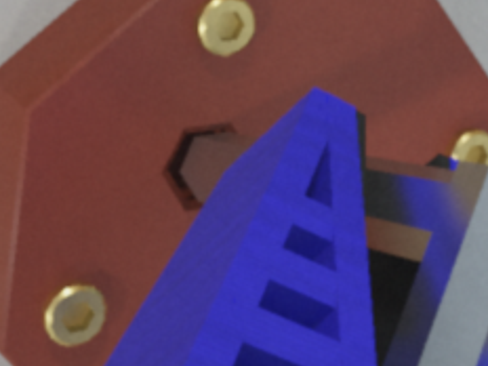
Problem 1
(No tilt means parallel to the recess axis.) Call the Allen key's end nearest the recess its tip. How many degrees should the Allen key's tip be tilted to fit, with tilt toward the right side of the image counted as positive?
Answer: 5°
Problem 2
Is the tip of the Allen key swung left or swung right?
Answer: It's swung left.
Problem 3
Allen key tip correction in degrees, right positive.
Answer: 5
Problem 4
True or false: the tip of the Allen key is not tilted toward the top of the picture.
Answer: True
